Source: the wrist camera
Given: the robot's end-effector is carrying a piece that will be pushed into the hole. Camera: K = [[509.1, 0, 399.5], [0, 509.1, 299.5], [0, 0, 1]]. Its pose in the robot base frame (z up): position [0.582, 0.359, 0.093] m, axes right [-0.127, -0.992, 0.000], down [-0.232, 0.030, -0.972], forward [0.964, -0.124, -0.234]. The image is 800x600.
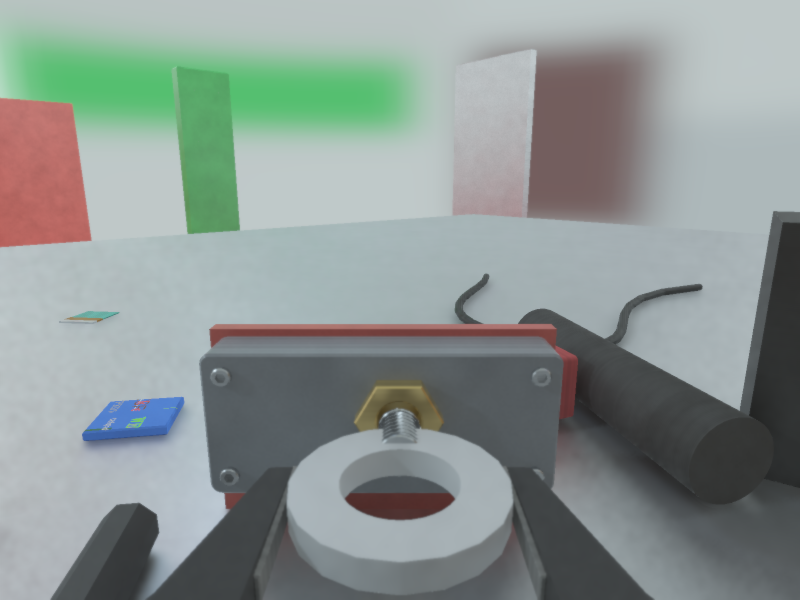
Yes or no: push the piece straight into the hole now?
Yes. It's lined up and straight, so push it straight in.
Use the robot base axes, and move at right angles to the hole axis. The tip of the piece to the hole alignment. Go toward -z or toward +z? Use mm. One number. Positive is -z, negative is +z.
0.0
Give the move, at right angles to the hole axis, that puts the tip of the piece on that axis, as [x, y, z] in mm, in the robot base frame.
[0.0, 0.1, 0.0]
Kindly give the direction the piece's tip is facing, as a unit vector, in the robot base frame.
[0.99, -0.12, 0.00]
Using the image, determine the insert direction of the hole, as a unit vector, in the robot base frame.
[0.99, -0.13, 0.00]
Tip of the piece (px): (399, 426)
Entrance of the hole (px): (399, 423)
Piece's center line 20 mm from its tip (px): (399, 475)
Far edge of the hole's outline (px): (398, 444)
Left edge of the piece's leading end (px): (378, 426)
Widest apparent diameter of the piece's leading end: 41 px
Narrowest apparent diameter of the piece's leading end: 37 px
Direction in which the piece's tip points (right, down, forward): [-0.01, -0.23, 0.97]
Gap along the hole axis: 1.6 mm
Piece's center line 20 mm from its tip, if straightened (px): (399, 475)
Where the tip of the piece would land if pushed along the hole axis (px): (399, 423)
